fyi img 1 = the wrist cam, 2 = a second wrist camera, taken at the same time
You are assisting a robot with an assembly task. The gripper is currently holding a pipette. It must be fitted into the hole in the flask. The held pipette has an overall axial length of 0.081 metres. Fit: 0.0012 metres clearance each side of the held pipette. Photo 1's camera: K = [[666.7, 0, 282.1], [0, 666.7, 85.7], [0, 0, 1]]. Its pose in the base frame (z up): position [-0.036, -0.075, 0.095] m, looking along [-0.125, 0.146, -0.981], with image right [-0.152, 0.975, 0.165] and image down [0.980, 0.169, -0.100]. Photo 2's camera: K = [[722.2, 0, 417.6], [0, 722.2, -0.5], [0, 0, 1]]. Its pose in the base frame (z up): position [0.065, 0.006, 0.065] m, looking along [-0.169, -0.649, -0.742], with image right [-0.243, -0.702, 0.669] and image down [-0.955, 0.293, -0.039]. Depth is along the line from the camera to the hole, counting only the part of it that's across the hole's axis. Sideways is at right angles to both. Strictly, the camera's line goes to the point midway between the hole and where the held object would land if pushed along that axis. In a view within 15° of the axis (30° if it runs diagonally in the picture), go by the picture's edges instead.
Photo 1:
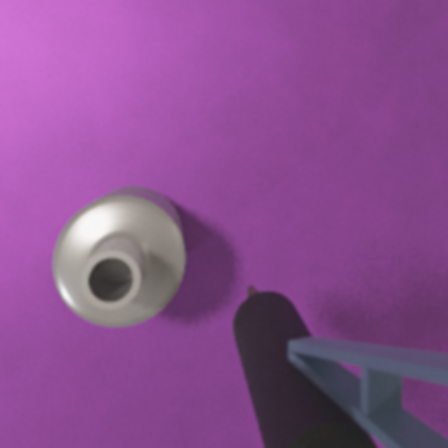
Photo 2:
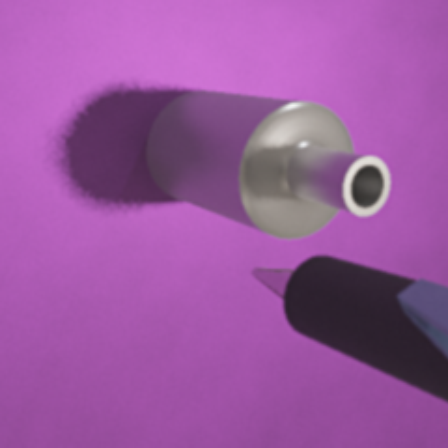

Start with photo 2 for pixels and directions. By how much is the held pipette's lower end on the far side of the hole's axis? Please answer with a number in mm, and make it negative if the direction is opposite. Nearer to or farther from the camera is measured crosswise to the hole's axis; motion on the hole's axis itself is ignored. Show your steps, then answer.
Tip at (254, 272), hole at (367, 186)
Gap along the axis ≈ 1.5 mm
Pushed straight in, it lands at (251, 270)
Its miss has a component of 81.2 px toward the camera
Scale that way ≈ 3.59 px/mm
Offset = 81.2 / 3.59 = 22.6 mm
=> -22.6

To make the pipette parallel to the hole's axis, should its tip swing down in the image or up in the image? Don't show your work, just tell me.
up

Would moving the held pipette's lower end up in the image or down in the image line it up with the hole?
up

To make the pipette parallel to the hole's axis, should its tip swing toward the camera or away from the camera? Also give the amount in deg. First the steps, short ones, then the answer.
Tip at (254, 272)
50 mm back along its center line: (400, 325)
If it were straight, that would be at (414, 348)
The difference has a component of 19.1 px toward the camera
At about 4.53 px/mm, that's 19.1 / 4.53 = 4.2 mm
Its back end leans asin(4.2 / 50) = 5° that way, so its tip points away from the camera
=> toward, 5 deg
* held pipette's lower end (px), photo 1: (250, 288)
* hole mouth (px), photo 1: (110, 279)
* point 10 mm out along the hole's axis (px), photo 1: (106, 288)
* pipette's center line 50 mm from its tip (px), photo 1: (287, 376)
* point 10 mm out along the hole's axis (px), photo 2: (394, 192)
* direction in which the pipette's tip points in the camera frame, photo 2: [-0.63, 0.13, 0.77]
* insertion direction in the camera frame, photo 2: [-0.67, 0.04, 0.74]
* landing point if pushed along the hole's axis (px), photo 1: (250, 287)

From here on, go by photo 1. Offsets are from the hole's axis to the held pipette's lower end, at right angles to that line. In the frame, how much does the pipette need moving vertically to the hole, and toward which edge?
2.7 mm, toward the top edge

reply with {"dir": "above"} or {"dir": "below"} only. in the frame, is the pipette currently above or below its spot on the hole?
{"dir": "below"}
